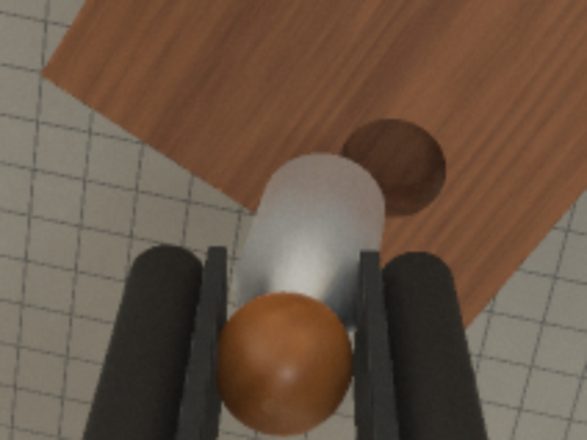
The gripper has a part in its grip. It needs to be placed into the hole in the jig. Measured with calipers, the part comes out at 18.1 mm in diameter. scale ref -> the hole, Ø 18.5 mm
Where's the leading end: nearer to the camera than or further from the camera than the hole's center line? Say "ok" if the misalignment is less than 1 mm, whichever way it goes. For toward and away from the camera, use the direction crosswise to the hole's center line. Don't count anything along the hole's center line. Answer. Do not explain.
Nearer
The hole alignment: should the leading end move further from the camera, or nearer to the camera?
Further
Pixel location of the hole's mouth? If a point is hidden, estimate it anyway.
(392, 168)
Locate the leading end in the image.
(324, 207)
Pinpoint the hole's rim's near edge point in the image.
(404, 120)
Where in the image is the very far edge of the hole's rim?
(380, 215)
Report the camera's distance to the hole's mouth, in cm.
19.8 cm
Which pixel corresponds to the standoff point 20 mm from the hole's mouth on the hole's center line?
(381, 224)
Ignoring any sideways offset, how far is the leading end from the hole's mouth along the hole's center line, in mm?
27.2 mm
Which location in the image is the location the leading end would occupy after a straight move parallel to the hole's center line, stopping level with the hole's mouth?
(346, 134)
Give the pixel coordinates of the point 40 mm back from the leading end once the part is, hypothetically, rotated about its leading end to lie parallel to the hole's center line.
(276, 367)
